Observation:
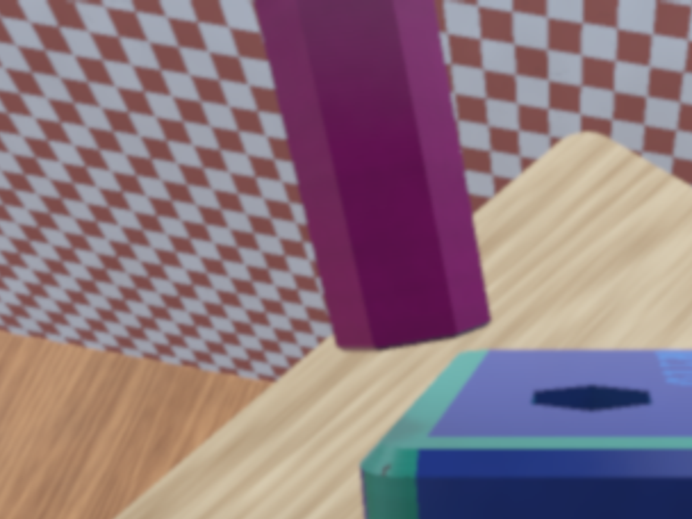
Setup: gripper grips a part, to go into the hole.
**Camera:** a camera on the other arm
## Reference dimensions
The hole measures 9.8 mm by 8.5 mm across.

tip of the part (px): [415, 338]
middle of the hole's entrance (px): [591, 397]
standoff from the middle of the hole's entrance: 5.3 mm
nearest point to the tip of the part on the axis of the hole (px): [591, 321]
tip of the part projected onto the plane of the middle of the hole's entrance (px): [421, 424]
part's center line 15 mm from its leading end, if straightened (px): [398, 64]
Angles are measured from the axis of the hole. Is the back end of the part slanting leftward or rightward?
It slants leftward.
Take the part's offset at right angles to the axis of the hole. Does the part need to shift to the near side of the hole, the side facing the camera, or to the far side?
far
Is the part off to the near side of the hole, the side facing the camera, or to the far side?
near
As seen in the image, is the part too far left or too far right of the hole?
Too far left
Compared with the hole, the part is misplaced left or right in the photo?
Left
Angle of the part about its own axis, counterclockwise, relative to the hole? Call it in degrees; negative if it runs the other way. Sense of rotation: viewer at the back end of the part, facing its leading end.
-19
